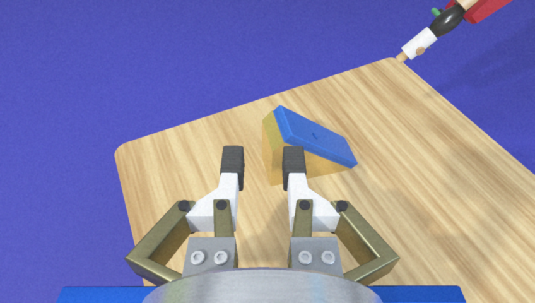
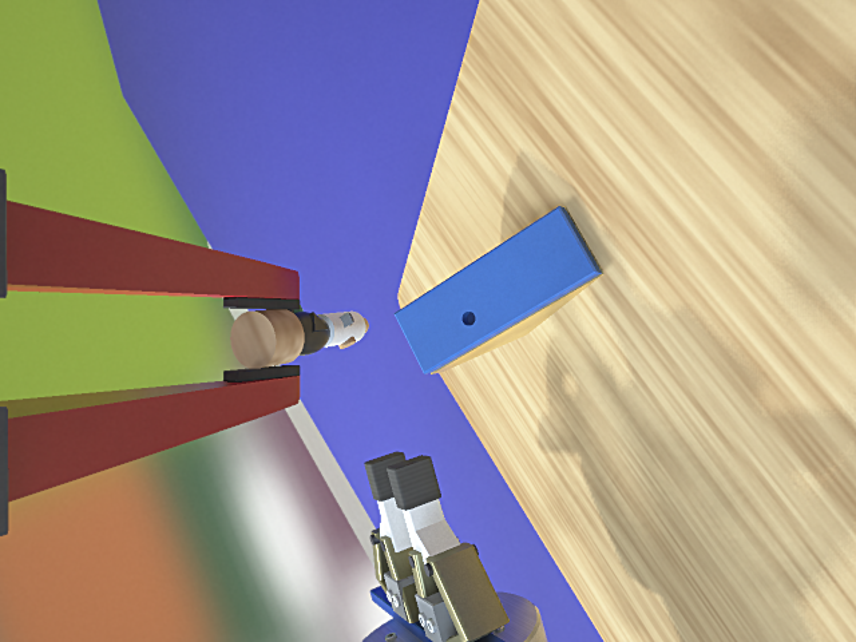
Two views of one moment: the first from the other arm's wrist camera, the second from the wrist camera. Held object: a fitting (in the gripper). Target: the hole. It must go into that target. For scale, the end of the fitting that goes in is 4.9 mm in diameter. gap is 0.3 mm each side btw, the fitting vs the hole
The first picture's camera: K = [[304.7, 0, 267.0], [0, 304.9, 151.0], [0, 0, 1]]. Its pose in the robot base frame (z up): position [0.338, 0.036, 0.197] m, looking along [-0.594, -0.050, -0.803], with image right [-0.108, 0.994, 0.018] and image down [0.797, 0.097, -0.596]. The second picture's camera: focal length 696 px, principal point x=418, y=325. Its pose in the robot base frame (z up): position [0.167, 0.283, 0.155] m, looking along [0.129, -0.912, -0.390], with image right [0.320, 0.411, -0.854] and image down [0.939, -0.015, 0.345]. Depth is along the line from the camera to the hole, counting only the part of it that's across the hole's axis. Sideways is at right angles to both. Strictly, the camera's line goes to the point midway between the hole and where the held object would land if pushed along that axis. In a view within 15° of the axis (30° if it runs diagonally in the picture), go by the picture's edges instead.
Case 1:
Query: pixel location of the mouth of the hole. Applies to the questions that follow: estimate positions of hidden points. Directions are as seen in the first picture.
x=314, y=136
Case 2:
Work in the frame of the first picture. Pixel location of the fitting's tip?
x=398, y=60
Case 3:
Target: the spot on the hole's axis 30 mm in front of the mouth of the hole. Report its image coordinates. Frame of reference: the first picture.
x=349, y=107
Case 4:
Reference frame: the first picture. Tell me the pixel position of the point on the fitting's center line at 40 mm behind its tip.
x=469, y=3
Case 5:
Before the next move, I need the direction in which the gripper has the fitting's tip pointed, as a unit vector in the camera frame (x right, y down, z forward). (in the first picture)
[-0.65, 0.55, 0.53]
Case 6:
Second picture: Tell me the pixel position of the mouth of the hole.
x=468, y=318
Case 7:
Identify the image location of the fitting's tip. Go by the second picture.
x=361, y=325
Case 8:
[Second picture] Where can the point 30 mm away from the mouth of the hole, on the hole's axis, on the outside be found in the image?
x=432, y=321
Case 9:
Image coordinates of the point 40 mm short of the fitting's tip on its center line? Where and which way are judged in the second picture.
x=272, y=337
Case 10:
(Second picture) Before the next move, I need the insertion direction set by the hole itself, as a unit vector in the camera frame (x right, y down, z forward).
[0.46, -0.04, 0.89]
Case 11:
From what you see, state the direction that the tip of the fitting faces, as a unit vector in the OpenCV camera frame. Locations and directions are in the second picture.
[0.45, -0.07, 0.89]
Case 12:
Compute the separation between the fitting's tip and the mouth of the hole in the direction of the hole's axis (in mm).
67.9 mm
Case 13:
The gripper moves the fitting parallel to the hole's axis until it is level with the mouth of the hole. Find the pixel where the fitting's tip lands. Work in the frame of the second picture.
x=459, y=318
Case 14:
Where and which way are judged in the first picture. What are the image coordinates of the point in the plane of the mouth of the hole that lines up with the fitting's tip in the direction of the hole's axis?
x=311, y=132
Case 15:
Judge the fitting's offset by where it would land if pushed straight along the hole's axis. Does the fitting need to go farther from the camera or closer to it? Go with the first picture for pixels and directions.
Farther from the camera, by 1.4 mm.
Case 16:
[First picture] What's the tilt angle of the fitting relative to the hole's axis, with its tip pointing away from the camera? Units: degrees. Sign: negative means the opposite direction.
+1.6
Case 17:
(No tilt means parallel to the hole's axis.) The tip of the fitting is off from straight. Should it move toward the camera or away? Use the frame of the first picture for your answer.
toward
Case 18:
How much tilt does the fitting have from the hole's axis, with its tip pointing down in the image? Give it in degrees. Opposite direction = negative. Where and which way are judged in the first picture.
-1.2
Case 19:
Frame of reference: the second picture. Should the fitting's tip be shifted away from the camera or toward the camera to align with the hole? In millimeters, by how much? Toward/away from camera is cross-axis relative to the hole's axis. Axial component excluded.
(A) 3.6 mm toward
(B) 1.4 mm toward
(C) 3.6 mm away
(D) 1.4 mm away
A
